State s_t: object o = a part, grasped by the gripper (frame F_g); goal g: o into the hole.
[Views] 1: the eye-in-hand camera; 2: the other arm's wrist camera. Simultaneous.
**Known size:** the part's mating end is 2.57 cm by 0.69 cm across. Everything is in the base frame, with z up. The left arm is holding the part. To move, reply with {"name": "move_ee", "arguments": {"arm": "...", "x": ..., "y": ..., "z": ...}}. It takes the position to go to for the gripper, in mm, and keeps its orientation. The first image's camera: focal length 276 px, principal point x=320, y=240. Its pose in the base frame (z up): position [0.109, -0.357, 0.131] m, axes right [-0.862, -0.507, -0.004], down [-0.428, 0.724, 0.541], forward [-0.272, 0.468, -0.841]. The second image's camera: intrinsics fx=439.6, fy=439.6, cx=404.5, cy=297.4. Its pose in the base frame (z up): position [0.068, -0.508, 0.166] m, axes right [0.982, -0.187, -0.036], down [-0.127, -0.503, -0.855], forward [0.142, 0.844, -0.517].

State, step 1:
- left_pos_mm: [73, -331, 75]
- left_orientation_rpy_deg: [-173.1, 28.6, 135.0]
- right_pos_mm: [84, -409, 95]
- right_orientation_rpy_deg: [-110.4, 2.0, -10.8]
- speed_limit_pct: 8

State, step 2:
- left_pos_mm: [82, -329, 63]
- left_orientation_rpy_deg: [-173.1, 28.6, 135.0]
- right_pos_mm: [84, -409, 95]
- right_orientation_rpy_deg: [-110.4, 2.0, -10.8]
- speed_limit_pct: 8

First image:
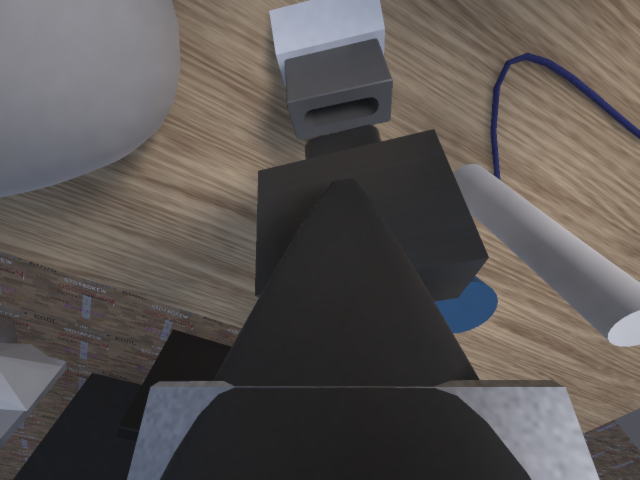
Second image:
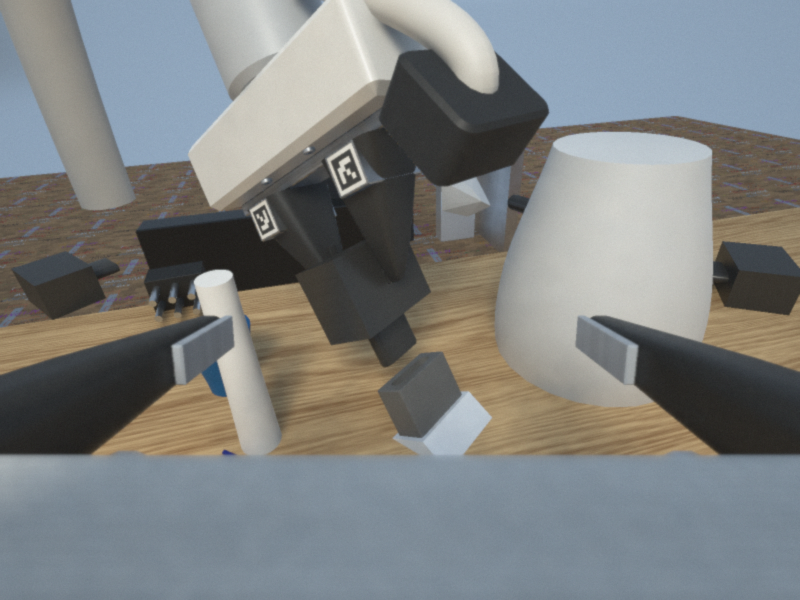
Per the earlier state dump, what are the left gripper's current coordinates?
[82, -329, 63]
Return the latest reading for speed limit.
8%
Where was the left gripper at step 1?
[73, -331, 75]
